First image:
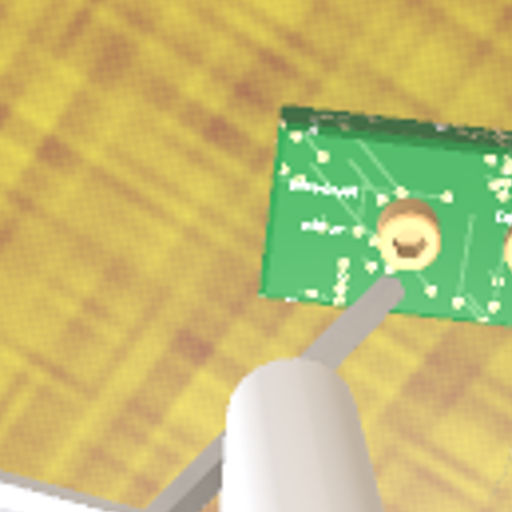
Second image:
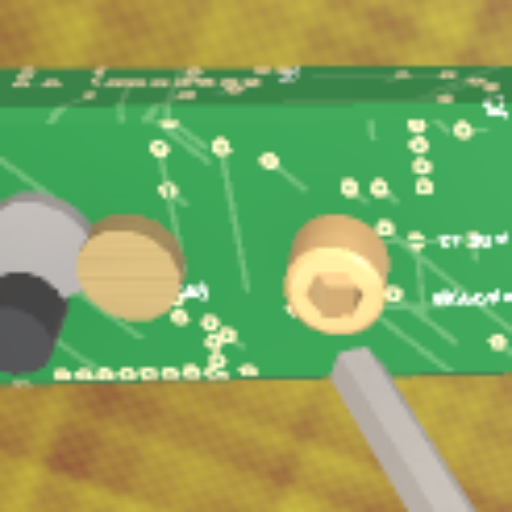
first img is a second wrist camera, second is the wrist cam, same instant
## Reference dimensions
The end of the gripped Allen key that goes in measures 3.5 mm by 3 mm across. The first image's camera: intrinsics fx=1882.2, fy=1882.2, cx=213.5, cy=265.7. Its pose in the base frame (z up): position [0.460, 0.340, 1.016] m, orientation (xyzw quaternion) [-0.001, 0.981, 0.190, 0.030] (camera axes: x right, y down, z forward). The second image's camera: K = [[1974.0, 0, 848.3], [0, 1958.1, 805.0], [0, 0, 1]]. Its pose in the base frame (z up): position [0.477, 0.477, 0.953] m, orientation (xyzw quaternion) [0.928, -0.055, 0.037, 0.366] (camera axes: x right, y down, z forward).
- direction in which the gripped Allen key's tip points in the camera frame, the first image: [0.40, -0.31, 0.86]

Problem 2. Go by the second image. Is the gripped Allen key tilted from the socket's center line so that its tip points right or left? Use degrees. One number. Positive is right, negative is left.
-19

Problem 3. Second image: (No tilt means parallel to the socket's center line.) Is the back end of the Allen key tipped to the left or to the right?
right
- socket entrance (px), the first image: (409, 243)
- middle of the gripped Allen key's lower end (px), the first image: (389, 289)
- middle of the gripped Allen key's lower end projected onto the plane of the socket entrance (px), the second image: (368, 282)
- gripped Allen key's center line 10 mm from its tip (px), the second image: (402, 446)

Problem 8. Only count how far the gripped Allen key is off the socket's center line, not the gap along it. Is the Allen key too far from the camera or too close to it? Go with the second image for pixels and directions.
Too close to the camera, by 1.5 mm.

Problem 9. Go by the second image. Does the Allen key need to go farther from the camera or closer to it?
Farther from the camera, by 1.5 mm.
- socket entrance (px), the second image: (334, 294)
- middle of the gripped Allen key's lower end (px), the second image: (355, 369)
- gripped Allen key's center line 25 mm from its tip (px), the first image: (301, 379)
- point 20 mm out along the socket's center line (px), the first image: (417, 317)

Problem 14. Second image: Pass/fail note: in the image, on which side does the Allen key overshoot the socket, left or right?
Right

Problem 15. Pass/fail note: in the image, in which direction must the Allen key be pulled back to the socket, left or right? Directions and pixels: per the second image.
Left
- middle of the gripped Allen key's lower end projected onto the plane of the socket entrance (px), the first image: (386, 248)
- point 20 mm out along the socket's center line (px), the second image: (307, 452)
